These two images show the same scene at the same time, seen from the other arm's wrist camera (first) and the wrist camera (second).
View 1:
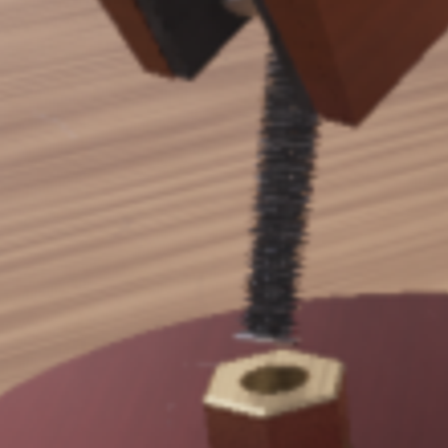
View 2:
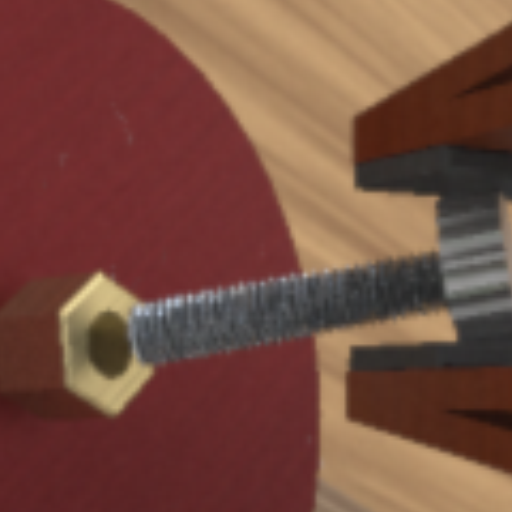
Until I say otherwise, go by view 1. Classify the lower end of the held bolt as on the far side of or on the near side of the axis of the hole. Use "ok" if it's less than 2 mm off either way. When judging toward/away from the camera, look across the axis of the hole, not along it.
ok

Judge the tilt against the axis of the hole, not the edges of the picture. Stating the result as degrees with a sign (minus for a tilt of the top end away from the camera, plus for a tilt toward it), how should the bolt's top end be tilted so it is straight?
+23°

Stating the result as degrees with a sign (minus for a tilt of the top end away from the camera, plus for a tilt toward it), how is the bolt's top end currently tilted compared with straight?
-23°

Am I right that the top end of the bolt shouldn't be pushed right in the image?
Yes

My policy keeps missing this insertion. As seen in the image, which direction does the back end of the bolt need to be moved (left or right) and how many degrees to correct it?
Left, 12 degrees
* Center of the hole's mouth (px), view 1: (274, 378)
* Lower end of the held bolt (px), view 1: (266, 342)
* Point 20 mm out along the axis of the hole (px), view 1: (253, 166)
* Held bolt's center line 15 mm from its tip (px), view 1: (284, 174)
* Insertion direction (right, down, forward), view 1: [0.08, 0.91, 0.41]
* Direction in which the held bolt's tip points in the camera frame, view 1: [-0.11, 0.99, 0.01]
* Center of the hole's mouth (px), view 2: (110, 344)
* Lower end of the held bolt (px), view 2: (137, 336)
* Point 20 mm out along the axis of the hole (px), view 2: (280, 331)
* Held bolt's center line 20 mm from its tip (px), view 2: (348, 297)
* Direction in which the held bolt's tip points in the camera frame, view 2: [-0.95, 0.16, 0.26]
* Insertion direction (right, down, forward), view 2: [-0.76, 0.03, 0.65]
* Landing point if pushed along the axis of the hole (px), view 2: (110, 338)
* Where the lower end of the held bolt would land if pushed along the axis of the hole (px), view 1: (270, 377)

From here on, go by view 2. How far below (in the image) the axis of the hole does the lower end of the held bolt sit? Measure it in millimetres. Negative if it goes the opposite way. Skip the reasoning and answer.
-0.6
